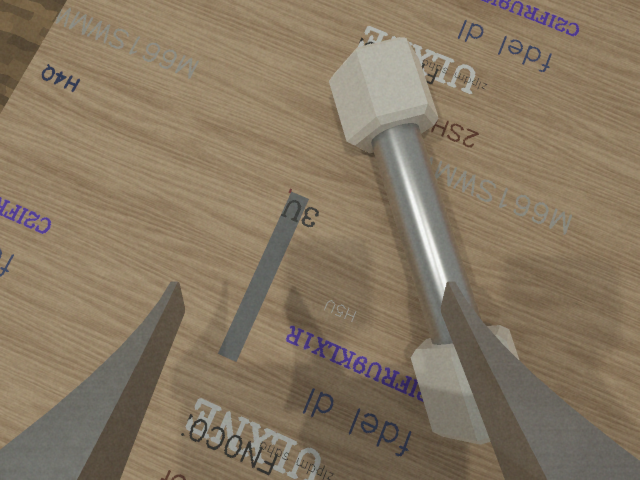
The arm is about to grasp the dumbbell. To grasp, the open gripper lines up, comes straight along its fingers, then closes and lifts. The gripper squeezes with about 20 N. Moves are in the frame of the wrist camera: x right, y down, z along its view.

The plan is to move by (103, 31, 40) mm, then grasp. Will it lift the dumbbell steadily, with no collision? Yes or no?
No

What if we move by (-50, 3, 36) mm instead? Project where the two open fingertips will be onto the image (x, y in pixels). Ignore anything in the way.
(94, 290) and (299, 290)
